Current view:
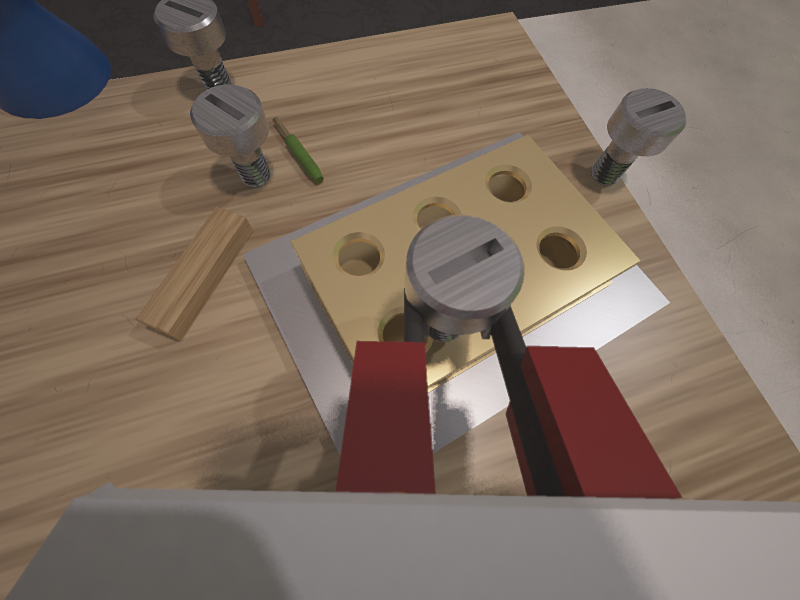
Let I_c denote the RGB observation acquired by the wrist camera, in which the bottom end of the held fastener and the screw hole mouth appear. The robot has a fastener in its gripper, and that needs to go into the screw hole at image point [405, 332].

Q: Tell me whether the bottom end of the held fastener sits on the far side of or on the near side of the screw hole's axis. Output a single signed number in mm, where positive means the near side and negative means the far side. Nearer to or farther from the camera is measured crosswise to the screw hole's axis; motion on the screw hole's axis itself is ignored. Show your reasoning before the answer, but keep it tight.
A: Bottom at [443, 321], screw hole at [405, 332]
Gap along the axis ≈ 7.0 mm
Pushed straight in, it lands at [440, 327]
Its miss has a component of 15.2 px to the far side
Scale that way ≈ 2.54 px/mm
Offset = 15.2 / 2.54 = 6.0 mm
Answer: -6.0
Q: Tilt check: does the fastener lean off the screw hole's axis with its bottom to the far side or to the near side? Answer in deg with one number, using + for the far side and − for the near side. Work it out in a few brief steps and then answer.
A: Bottom at [443, 321]
30 mm back along its center line: [456, 285]
If it were straight, that would be at [458, 287]
The difference has a component of 1.7 px to the far side
At about 3.14 px/mm, that's 1.7 / 3.14 = 0.5 mm
Its back end leans asin(0.5 / 30) = 1° that way, so its bottom points to the near side
Answer: -1
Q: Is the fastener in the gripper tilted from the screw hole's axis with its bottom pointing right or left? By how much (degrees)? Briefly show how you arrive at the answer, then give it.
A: Bottom at [443, 321]
30 mm back along its center line: [456, 285]
If it were straight, that would be at [458, 287]
The difference has a component of 2.0 px left
At about 3.51 px/mm, that's 2.0 / 3.51 = 0.6 mm
Its back end leans asin(0.6 / 30) = 1° that way, so its bottom points right
Answer: Right, 1 degree
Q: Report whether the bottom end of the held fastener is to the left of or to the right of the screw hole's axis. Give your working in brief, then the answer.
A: Bottom at [443, 321], screw hole at [405, 332]
Gap along the axis ≈ 7.0 mm
Pushed straight in, it lands at [440, 327]
Its miss has a component of 31.5 px right
Scale that way ≈ 2.68 px/mm
Offset = 31.5 / 2.68 = 11.8 mm
Answer: Right
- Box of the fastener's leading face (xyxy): [423, 303, 463, 341]
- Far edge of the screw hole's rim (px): [412, 312]
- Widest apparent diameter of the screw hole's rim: 46 px
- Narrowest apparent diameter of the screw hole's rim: 44 px
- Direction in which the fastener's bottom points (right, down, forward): [-0.03, 0.40, 0.92]
